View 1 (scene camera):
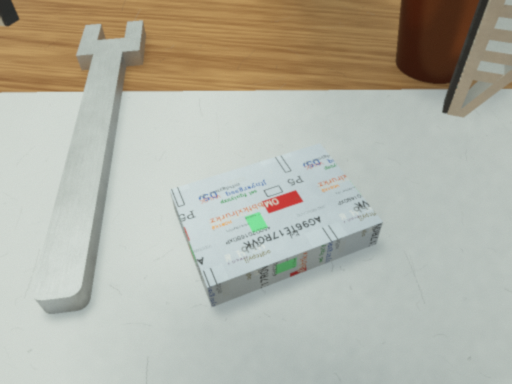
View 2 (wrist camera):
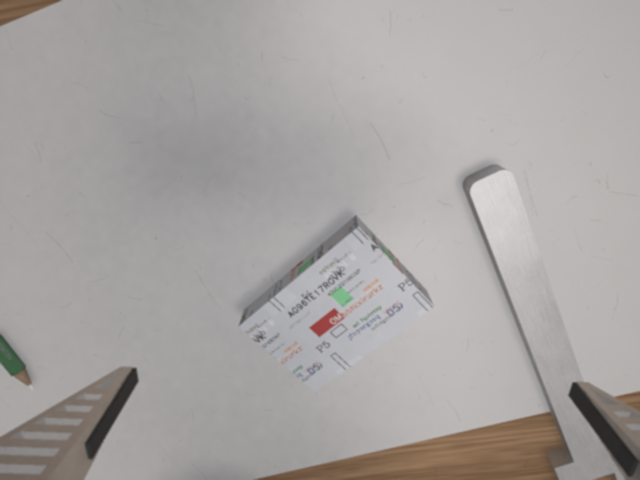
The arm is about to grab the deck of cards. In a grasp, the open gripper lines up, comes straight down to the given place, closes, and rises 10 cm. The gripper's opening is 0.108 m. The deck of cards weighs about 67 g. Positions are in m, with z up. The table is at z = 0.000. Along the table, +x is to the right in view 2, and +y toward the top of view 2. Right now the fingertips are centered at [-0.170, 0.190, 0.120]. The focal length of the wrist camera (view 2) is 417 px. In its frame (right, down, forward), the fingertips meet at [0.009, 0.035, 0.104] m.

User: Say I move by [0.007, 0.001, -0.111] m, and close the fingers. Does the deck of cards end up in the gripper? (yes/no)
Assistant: no

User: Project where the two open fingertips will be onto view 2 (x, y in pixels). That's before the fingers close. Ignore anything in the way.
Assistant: [243, 219] and [462, 227]

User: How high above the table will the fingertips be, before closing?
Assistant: 0.009 m

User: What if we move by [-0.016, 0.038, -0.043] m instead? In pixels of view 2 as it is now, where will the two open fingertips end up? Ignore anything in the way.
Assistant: [124, 181] and [472, 193]

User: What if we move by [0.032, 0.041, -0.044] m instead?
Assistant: [279, 172] and [628, 184]

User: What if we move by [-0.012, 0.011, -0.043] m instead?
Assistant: [148, 259] and [471, 270]

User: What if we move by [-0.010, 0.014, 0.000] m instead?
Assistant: [86, 327] and [541, 342]

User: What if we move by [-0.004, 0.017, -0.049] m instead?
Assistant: [176, 236] and [490, 247]

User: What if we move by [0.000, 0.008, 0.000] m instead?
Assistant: [132, 348] and [576, 363]
